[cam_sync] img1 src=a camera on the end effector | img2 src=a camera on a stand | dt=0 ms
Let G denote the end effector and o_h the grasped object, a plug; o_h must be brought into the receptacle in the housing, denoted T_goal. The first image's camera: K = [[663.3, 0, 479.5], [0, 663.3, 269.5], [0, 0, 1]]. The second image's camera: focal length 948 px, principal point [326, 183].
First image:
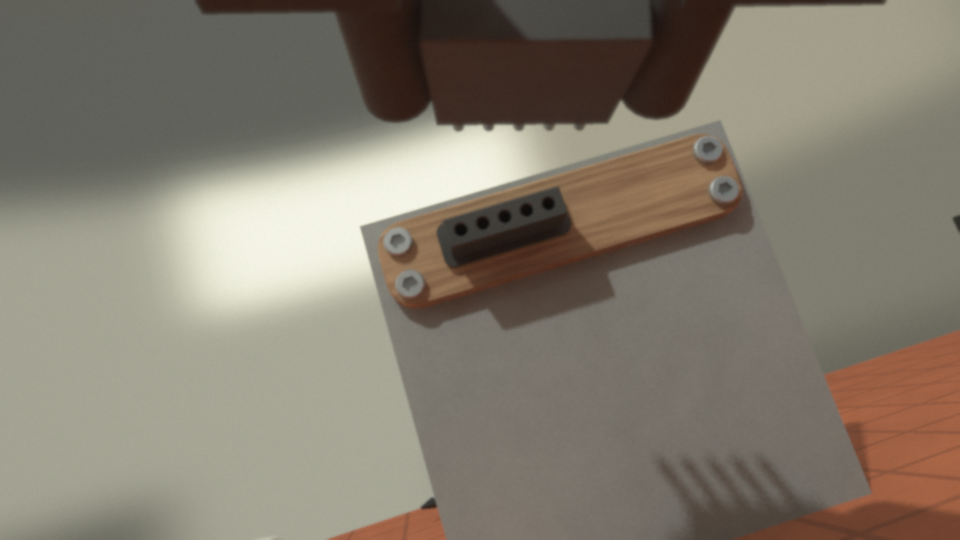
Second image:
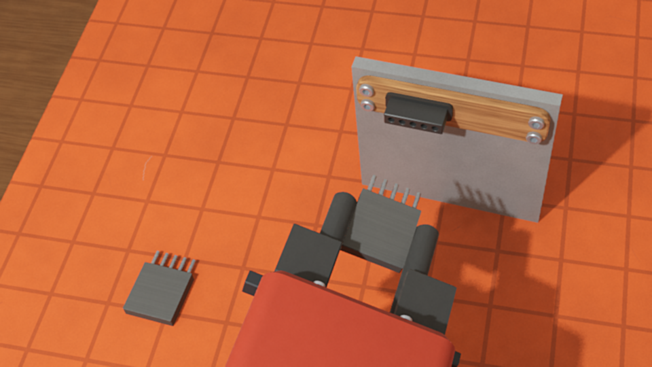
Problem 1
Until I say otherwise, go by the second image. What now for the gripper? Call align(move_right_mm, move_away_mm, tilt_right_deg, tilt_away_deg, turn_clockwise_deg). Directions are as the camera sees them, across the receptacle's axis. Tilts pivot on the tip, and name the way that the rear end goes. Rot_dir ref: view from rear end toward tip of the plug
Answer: align(-1.7, 5.1, 0, -5, -17)
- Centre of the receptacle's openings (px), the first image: [505, 216]
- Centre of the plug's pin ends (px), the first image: [518, 125]
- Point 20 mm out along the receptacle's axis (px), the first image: [508, 187]
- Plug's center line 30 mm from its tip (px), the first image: [531, 43]
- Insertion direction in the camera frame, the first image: [0.01, 0.20, 0.98]
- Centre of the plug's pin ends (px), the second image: [396, 184]
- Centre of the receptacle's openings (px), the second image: [412, 124]
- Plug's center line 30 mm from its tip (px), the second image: [375, 245]
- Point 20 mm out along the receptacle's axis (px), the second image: [401, 159]
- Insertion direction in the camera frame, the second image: [0.31, -0.79, 0.52]
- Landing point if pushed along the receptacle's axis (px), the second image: [418, 119]
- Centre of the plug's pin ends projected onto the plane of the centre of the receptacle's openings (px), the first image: [510, 193]

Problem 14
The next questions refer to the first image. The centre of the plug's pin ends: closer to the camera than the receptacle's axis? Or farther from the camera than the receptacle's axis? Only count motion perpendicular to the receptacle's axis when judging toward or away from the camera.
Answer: Farther

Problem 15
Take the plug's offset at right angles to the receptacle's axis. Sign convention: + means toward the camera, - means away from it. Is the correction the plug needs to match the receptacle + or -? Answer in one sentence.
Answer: The correction is +.

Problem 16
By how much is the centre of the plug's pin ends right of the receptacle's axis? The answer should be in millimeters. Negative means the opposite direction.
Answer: 1
